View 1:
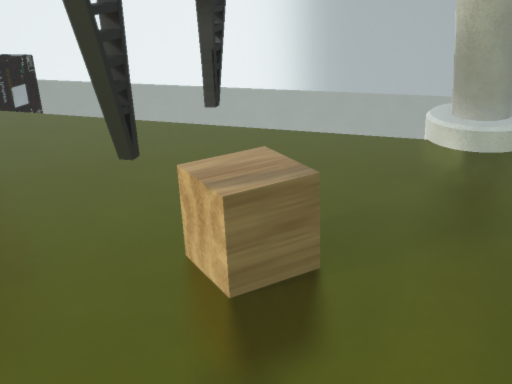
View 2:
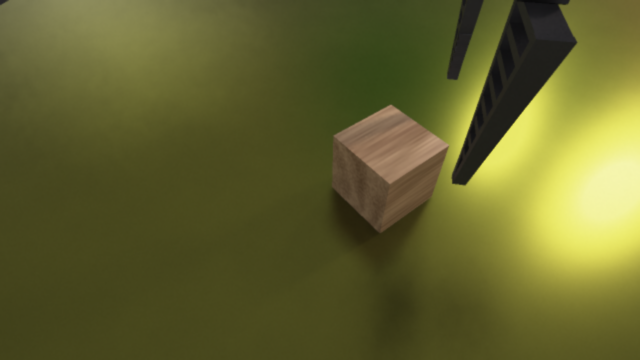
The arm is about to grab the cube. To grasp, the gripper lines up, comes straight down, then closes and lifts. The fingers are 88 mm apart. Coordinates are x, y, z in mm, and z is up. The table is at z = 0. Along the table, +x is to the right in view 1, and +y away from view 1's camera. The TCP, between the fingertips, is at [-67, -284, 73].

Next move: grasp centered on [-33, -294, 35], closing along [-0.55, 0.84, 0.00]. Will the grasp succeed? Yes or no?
Yes
